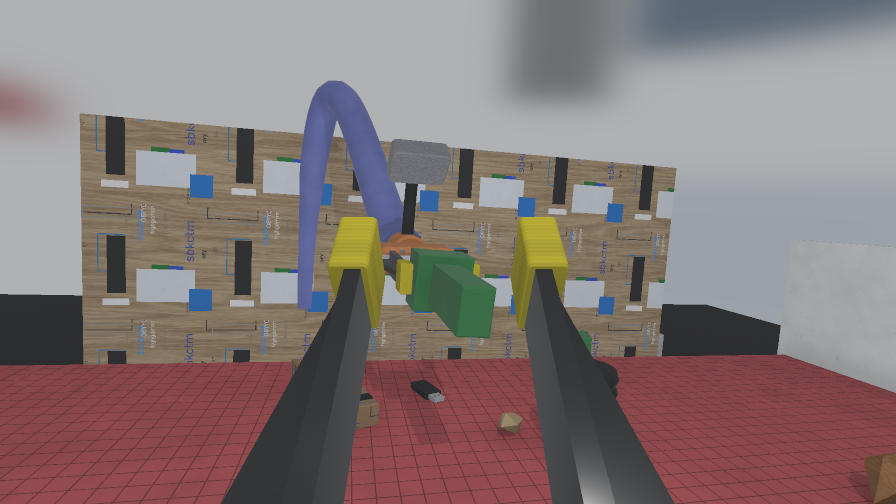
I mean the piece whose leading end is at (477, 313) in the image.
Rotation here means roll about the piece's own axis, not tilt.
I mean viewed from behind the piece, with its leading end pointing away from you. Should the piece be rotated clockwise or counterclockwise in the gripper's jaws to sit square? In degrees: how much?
clockwise, 3°

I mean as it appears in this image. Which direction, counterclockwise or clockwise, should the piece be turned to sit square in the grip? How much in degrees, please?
counterclockwise, 3°
